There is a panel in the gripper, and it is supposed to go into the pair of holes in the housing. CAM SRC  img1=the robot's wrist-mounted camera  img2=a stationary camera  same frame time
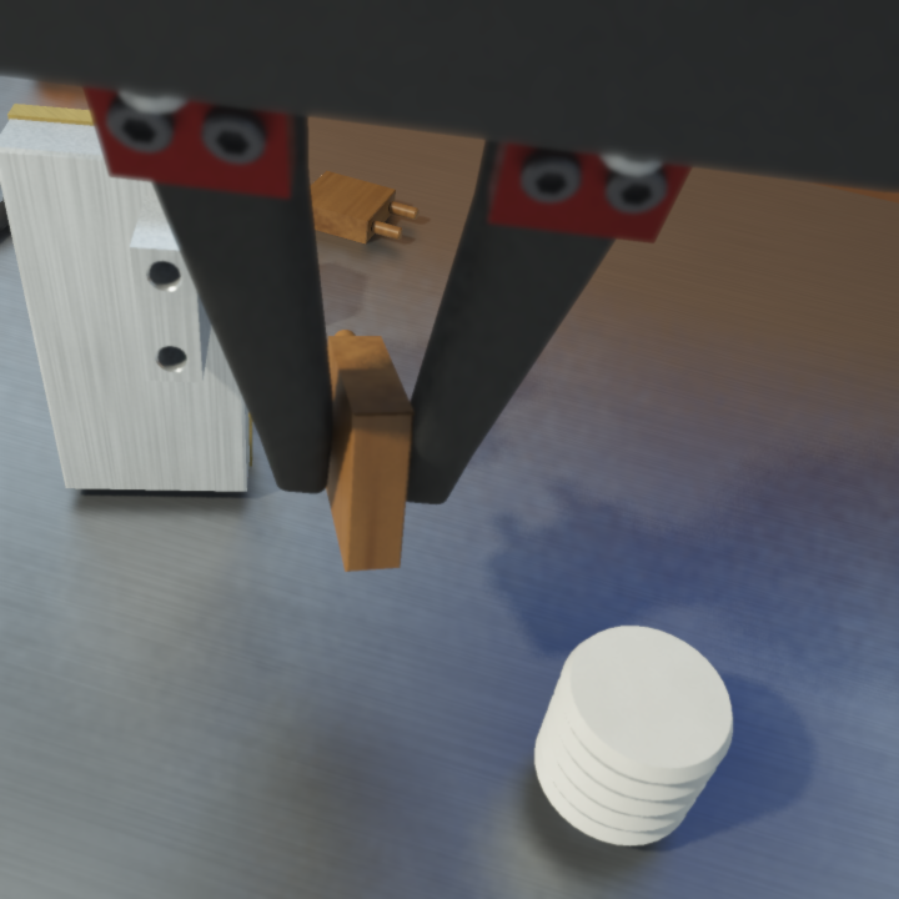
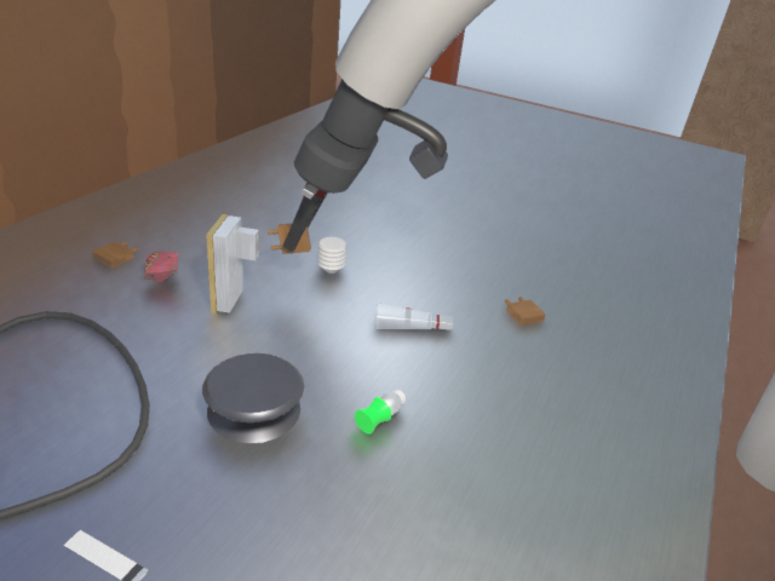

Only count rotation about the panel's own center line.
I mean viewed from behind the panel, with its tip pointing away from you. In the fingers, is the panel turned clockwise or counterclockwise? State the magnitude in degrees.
counterclockwise, 1.8°
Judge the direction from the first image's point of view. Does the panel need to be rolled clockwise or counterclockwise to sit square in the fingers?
clockwise
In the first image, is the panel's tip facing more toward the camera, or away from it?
away
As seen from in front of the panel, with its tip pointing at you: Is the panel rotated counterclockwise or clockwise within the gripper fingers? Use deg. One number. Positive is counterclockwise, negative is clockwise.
-1.8
